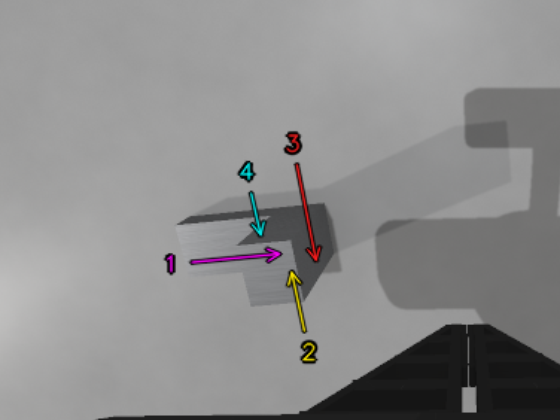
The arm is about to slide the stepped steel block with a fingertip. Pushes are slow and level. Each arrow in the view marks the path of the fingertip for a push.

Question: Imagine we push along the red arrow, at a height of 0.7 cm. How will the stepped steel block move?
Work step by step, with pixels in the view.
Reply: The push goes from [296, 164] to [316, 260].
In the view, it goes mostly down.
The center of mass is at [270, 247]. Projected to the push's height, it's at [279, 237].
The push's line passes right of the center of mass.
Pushing down, right of the center of mass, turns it clockwise.
Answer: It slides, and turns clockwise by about 40° (seen from above).
